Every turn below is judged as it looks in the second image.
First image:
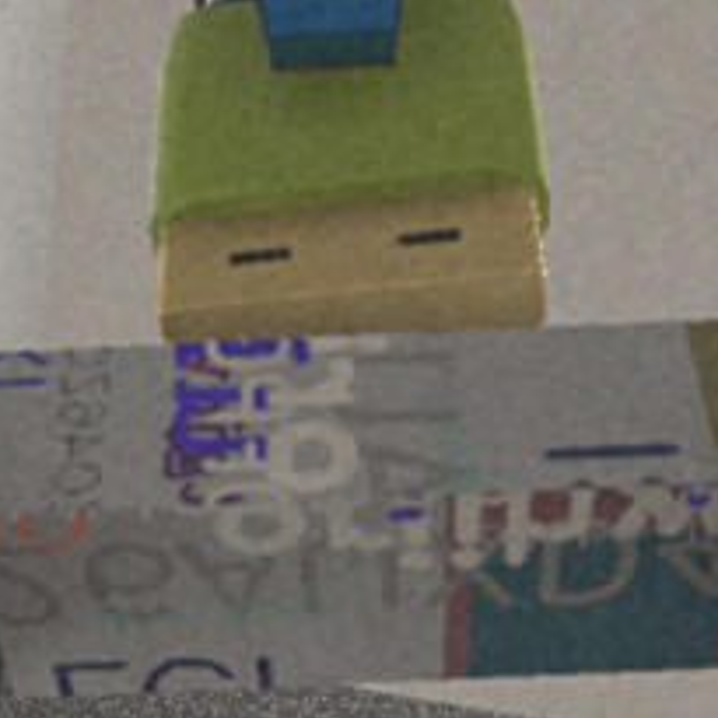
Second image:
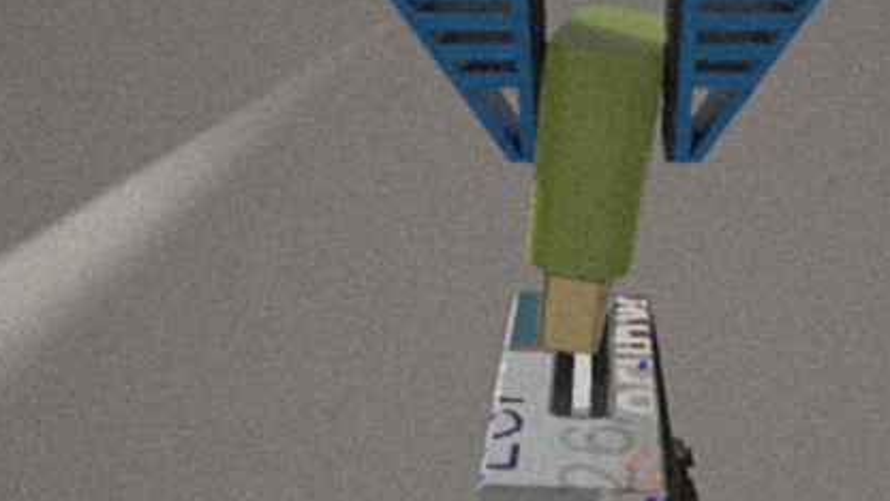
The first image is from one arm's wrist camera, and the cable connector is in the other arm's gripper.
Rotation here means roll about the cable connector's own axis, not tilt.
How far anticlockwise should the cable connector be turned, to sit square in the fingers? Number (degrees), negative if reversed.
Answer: 6
